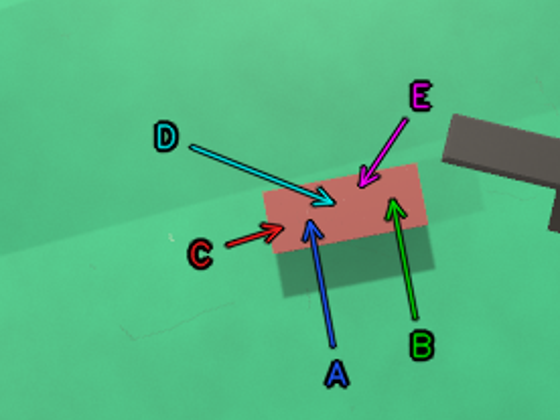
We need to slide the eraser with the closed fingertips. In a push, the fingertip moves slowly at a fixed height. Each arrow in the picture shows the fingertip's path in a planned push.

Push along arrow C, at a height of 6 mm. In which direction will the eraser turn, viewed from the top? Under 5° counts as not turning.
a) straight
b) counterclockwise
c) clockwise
a

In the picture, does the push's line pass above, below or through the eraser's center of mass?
Through it

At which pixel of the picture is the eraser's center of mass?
(345, 209)

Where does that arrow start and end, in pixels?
From (227, 245) to (280, 228)
